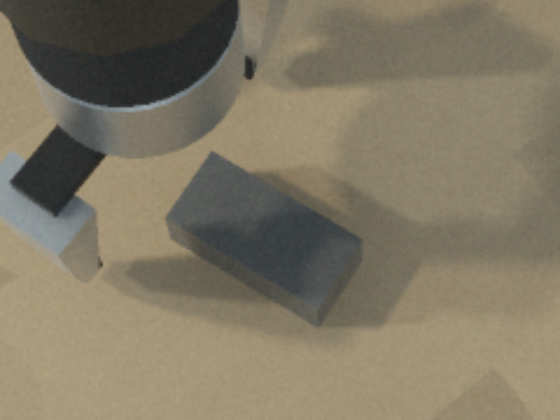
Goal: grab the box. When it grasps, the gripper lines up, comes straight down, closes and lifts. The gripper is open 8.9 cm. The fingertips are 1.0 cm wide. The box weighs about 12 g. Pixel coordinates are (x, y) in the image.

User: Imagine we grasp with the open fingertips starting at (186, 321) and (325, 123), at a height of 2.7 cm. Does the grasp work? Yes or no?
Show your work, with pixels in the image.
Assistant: Way in: clear.
Between the pads: nothing. They close 0.3 cm short of it.
Answer: No
